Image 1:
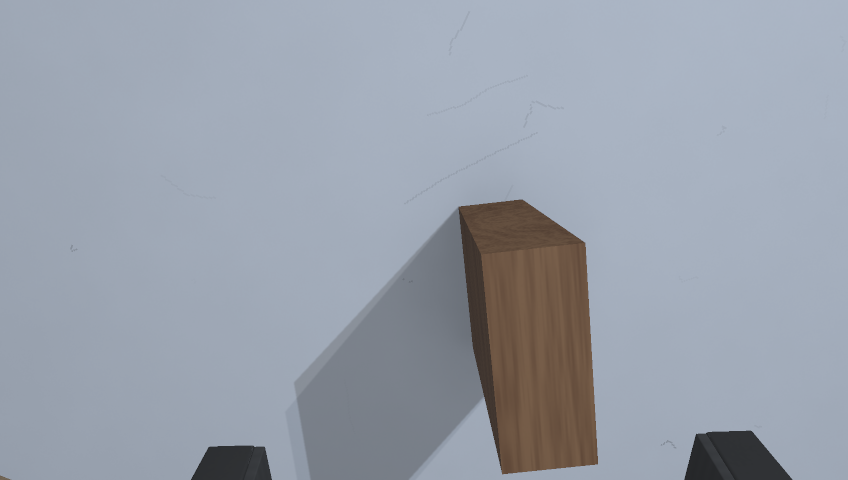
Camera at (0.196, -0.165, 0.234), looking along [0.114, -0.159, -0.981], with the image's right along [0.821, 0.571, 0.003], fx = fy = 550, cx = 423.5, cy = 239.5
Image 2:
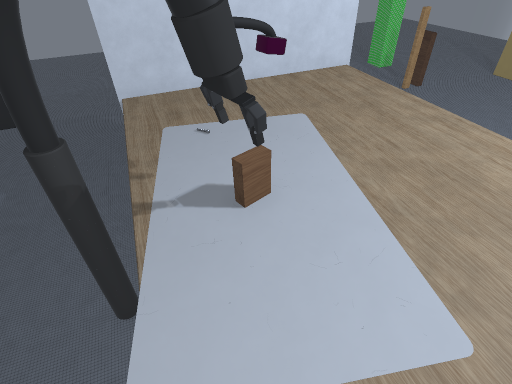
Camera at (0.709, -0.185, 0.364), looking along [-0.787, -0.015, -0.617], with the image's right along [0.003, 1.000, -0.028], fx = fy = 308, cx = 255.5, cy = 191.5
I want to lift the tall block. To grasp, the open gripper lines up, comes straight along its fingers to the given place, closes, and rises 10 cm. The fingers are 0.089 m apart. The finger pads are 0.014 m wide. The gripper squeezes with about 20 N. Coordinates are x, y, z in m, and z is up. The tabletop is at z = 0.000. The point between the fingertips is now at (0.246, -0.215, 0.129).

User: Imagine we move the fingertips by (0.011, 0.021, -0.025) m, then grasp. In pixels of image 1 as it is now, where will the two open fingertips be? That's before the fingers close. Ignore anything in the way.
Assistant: (378, 370) and (728, 359)

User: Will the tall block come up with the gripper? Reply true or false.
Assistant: false

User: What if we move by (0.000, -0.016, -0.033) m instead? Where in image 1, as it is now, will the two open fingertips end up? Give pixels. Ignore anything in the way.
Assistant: (272, 439) and (594, 430)

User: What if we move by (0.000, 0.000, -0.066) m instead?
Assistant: (324, 348) and (593, 340)
